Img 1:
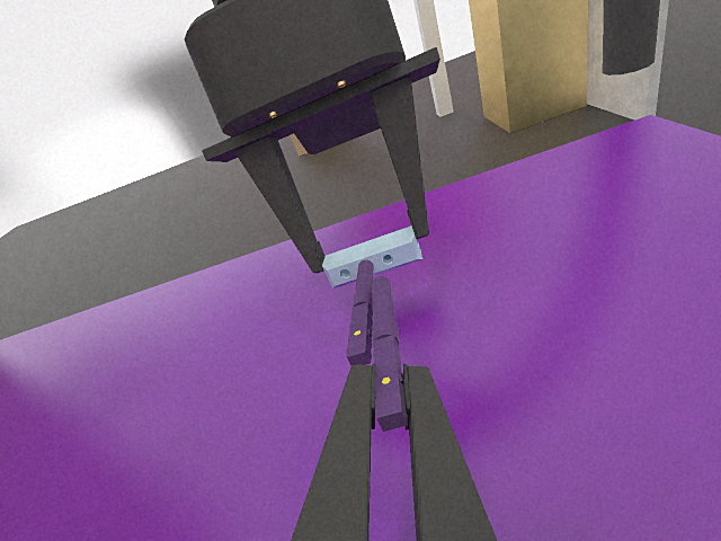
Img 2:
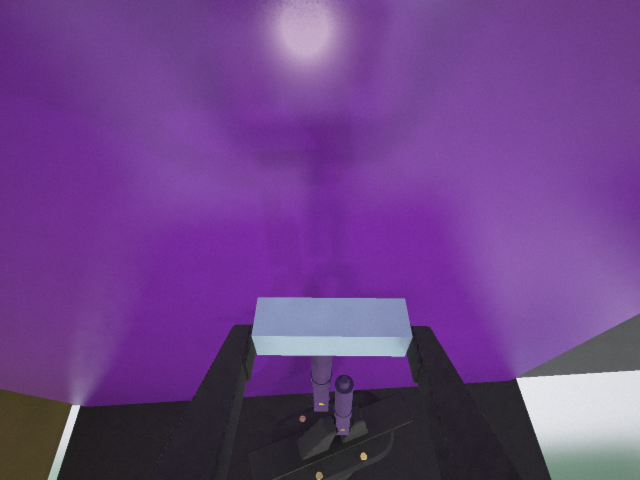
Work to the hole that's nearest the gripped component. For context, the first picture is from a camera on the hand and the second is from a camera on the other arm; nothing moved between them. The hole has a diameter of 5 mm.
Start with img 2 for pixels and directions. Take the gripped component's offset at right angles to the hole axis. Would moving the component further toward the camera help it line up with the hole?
No
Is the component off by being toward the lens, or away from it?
Toward the lens, 4 mm.
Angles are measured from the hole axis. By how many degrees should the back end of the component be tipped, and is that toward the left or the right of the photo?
1.8°, toward the left.
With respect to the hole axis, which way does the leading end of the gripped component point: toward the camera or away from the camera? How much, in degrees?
toward, 1.1°
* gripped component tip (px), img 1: (380, 279)
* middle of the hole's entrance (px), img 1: (387, 259)
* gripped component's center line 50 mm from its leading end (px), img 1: (386, 350)
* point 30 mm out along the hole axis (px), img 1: (388, 287)
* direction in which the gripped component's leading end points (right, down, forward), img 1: [0.01, -0.45, 0.90]
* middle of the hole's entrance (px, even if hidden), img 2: (354, 339)
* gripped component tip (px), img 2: (344, 379)
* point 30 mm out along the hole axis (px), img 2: (349, 372)
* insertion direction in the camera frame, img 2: [0.00, -0.69, -0.72]
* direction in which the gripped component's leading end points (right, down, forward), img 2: [-0.04, -0.68, -0.73]
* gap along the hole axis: 27 mm
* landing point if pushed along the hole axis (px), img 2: (348, 350)
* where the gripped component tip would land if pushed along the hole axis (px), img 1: (380, 254)
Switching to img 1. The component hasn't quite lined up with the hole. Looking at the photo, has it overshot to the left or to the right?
It has overshot to the left.
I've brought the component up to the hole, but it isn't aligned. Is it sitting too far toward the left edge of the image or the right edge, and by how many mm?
The left edge, 3 mm
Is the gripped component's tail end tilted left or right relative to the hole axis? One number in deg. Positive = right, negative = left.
2.1
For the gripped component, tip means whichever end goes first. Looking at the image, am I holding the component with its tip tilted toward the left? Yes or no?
Yes
